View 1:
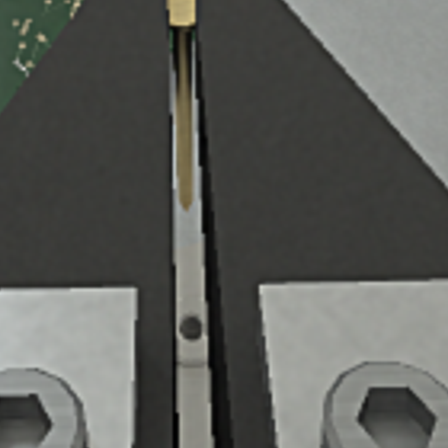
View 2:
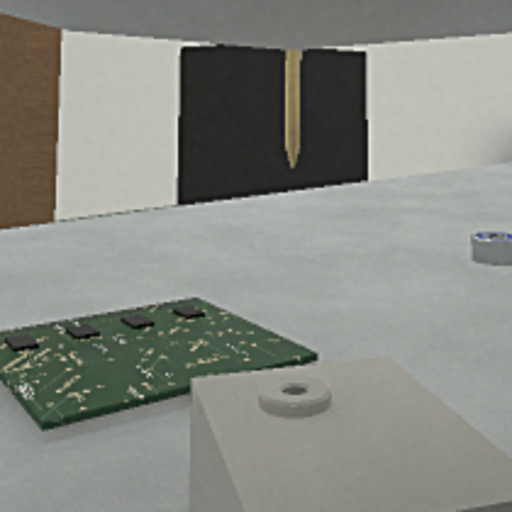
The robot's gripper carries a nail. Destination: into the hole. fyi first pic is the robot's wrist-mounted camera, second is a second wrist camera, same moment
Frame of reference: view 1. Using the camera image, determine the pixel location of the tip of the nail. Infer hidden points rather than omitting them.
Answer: (186, 211)
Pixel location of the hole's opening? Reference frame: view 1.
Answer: (191, 327)
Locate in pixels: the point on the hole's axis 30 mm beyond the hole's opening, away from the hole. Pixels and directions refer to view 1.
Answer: (189, 202)
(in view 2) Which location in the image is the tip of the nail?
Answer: (292, 168)
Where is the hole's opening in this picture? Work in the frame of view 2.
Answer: (295, 388)
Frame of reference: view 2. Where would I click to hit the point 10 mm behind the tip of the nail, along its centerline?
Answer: (293, 92)
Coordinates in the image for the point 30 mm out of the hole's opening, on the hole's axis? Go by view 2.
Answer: (296, 153)
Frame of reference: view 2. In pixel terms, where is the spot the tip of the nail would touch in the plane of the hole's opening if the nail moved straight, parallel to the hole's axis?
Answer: (291, 388)
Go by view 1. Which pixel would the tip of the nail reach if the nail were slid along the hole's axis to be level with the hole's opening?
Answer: (188, 327)
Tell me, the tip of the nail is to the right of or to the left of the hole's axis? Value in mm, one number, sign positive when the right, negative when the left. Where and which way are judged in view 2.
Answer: 0
